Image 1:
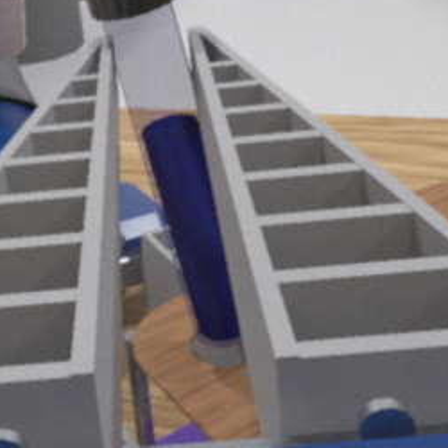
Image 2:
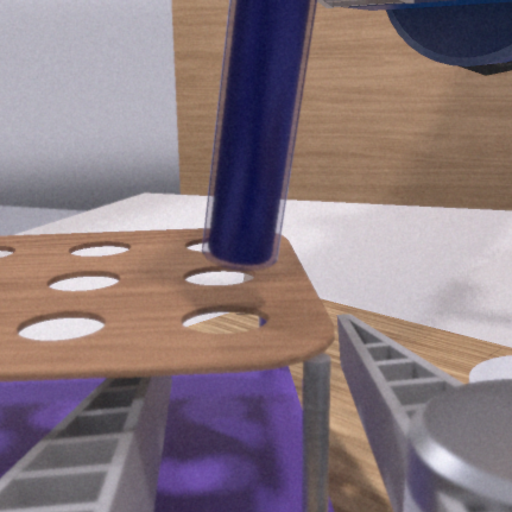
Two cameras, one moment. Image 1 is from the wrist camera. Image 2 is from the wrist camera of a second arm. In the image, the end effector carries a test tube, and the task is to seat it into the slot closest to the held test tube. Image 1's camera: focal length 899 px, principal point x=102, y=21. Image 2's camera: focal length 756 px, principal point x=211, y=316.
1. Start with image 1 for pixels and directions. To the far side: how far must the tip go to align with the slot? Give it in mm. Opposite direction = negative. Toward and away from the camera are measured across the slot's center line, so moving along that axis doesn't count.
7.9
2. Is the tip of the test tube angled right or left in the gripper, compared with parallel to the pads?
right
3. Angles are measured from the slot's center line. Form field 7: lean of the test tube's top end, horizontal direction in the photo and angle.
Left, 9°
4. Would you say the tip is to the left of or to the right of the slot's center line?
right
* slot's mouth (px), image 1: x=223, y=343
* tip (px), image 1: x=226, y=327
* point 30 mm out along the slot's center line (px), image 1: x=214, y=239
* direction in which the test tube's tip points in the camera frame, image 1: [0.27, 0.92, 0.28]
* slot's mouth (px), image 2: x=224, y=318
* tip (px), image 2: x=238, y=258
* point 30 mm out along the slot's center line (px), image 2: x=220, y=168
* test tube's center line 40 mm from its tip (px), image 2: x=265, y=56
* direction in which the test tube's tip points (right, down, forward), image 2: [-0.11, 0.91, 0.39]
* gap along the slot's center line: 10.5 mm
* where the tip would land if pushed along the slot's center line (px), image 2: x=240, y=307
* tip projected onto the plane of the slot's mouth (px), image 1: x=230, y=364
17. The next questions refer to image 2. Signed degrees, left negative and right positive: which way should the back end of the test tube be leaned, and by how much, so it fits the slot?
-8°
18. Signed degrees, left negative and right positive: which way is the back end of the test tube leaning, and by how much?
+8°
